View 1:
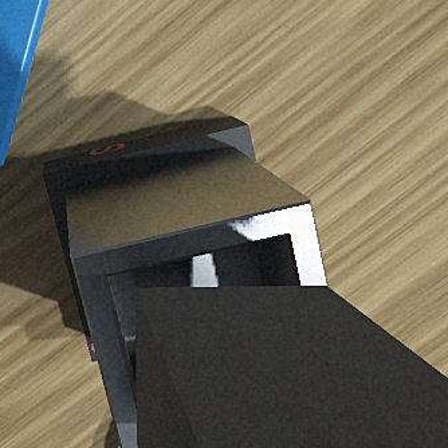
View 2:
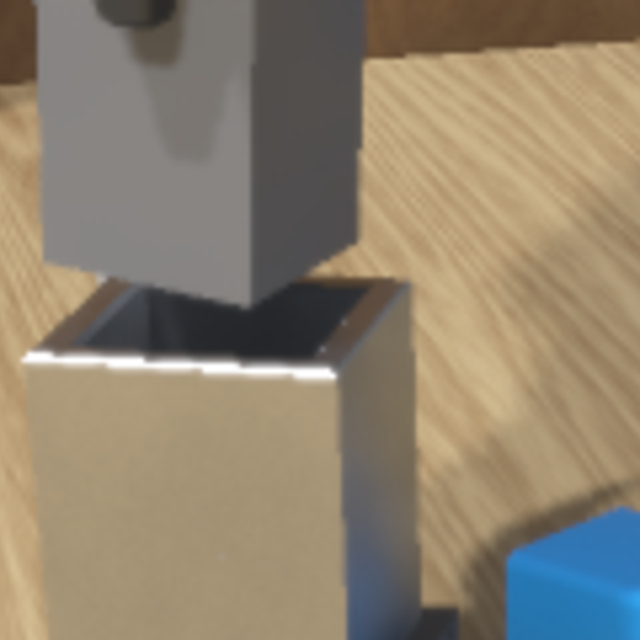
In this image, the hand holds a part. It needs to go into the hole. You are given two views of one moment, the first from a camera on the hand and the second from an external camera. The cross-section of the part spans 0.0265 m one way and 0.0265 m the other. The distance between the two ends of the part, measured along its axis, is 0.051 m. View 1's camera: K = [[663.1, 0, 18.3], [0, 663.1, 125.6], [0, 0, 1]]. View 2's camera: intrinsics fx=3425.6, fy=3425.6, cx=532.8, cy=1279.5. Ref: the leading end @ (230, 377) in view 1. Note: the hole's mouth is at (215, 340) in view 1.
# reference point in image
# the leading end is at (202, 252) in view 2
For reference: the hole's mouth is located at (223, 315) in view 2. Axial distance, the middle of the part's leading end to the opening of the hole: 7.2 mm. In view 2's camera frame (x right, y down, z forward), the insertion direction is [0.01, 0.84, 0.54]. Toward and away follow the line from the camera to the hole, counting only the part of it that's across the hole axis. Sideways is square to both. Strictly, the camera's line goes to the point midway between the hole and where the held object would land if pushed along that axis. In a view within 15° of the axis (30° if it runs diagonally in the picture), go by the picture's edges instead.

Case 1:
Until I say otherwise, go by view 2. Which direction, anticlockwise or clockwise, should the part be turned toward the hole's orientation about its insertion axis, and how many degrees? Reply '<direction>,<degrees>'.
anticlockwise,13
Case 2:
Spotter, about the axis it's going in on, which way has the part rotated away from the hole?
Clockwise
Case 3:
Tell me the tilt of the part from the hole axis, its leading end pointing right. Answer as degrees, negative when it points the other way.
-4
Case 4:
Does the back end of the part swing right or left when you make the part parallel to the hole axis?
left
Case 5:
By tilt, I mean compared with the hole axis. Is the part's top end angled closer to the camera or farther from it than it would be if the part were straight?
It's angled closer to the camera.
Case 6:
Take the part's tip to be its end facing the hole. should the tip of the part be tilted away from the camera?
no
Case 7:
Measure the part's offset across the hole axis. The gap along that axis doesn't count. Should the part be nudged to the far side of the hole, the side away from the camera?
No
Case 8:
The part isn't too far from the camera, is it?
Yes, it is.
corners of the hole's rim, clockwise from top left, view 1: (107, 278), (286, 238), (320, 402), (148, 437)
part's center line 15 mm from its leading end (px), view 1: (264, 435)
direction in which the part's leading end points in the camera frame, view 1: [0.05, -0.08, 1.00]
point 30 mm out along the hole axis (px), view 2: (208, 47)
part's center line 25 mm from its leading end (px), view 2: (203, 28)
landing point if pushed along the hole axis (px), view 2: (206, 314)
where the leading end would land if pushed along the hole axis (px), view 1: (217, 352)
